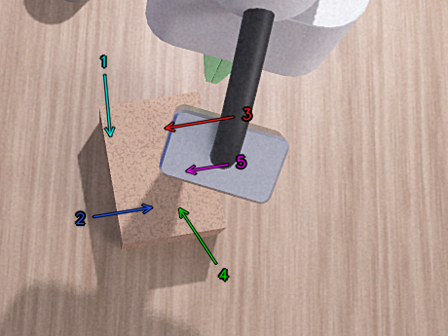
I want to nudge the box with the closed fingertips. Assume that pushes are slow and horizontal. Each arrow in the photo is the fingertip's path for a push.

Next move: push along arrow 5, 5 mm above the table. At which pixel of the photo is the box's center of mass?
[159, 171]

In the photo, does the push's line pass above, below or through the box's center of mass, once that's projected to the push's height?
Through it

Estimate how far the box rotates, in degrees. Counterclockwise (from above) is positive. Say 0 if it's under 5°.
0
